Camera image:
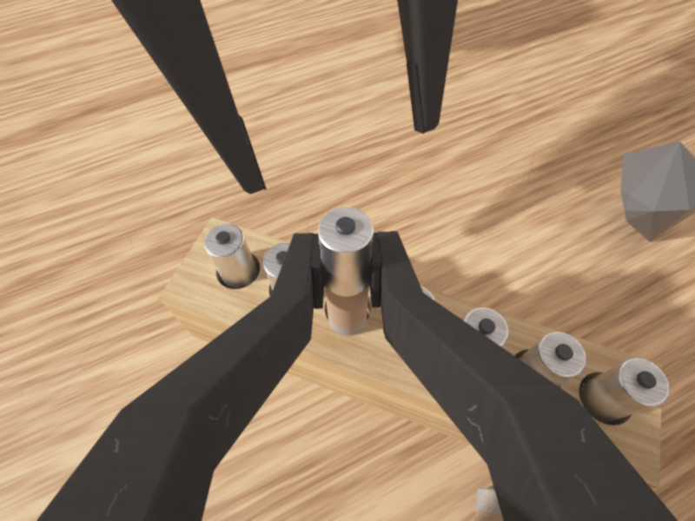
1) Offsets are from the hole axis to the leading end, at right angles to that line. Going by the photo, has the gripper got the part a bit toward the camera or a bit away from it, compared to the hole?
A bit toward the camera, 3.2 mm.
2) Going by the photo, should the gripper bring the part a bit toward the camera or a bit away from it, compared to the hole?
A bit away from the camera, 3.2 mm.
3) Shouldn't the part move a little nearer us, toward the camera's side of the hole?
No
